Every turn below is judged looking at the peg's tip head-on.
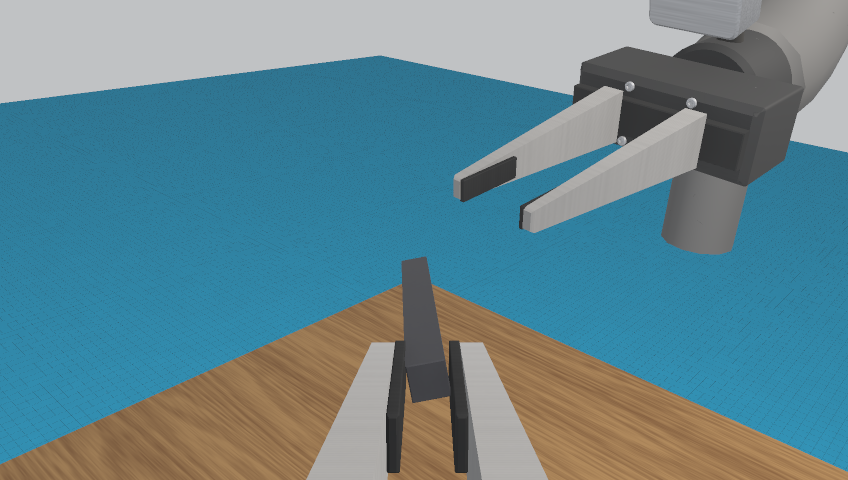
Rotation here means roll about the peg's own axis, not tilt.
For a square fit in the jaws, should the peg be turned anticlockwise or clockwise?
anticlockwise

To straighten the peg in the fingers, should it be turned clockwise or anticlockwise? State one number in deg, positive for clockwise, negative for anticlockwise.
-10
